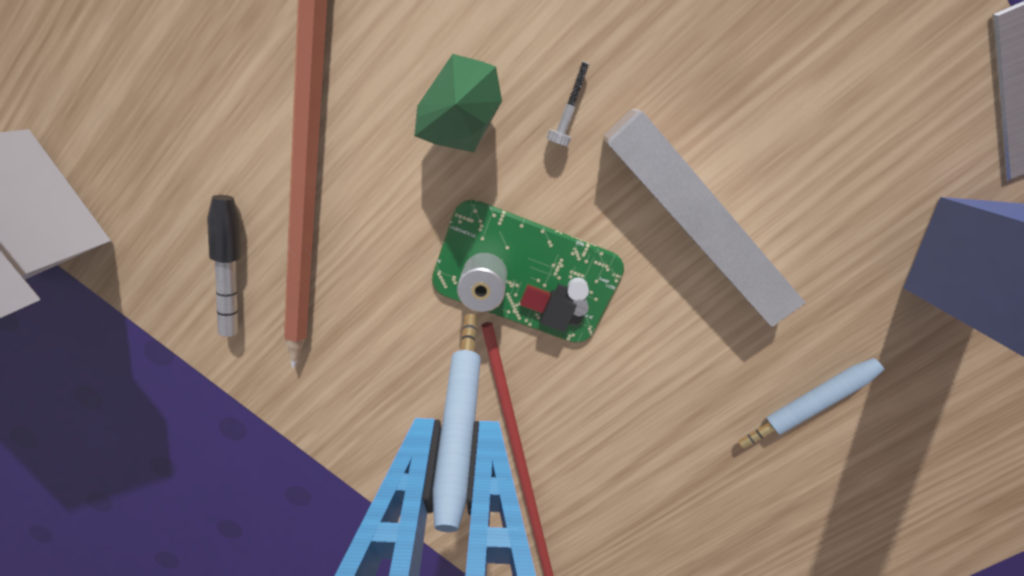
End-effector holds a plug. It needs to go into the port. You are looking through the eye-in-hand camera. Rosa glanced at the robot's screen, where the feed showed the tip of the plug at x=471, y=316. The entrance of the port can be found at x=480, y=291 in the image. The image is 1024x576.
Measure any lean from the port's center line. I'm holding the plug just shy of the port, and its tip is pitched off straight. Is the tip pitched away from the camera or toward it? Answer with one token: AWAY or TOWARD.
TOWARD
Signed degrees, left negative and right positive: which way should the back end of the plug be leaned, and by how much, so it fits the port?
-6°
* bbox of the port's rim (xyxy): [474, 285, 487, 296]
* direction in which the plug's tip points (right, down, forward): [0.04, -0.74, 0.67]
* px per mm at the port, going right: 3.2
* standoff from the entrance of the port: 18.2 mm
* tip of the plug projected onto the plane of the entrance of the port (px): x=477, y=290
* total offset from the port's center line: 0.9 mm
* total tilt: 25°
